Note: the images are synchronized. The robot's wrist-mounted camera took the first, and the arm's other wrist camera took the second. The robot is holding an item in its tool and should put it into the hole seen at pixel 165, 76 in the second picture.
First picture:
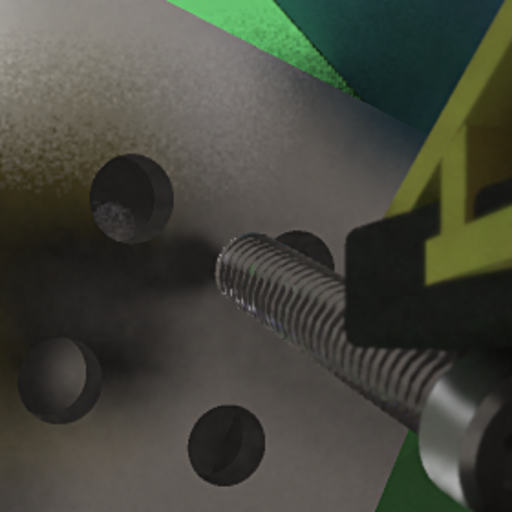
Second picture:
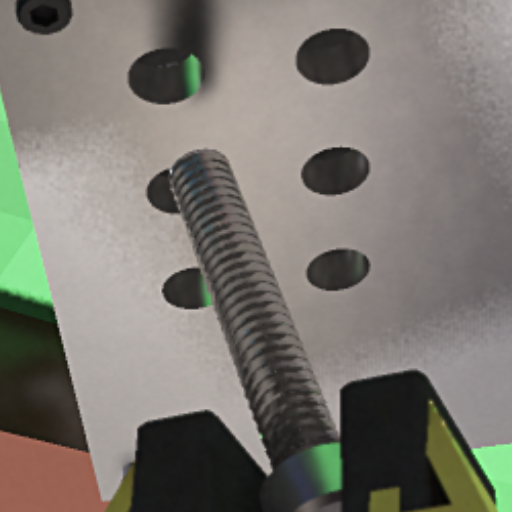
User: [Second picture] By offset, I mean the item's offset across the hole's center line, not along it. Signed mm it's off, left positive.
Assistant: -1.9 mm

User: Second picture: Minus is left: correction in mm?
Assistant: -1.9 mm

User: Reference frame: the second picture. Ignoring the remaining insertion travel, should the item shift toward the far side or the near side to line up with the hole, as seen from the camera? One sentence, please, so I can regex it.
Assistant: It should shift toward the near side.

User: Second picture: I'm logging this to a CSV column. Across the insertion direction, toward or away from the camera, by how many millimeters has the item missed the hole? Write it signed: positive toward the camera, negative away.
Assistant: -6.5

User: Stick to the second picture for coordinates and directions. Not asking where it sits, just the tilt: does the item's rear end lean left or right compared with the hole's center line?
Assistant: Right

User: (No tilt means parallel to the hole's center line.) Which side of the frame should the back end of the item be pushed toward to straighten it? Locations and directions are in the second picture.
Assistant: Left

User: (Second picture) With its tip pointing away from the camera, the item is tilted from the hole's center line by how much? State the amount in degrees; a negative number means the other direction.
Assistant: 4

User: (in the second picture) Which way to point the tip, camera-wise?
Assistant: Toward the camera.
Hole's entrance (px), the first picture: [296, 273]
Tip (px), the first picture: [249, 268]
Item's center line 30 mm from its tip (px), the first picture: [433, 384]
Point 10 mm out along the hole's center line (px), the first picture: [348, 280]
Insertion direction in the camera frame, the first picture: [-0.31, -0.19, 0.93]
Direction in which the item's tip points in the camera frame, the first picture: [-0.31, -0.36, 0.88]
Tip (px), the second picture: [198, 171]
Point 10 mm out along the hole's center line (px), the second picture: [174, 153]
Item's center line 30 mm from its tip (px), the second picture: [291, 413]
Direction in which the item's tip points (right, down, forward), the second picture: [-0.30, -0.66, 0.69]
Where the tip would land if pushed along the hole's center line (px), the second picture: [192, 124]
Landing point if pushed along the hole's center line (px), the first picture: [220, 264]
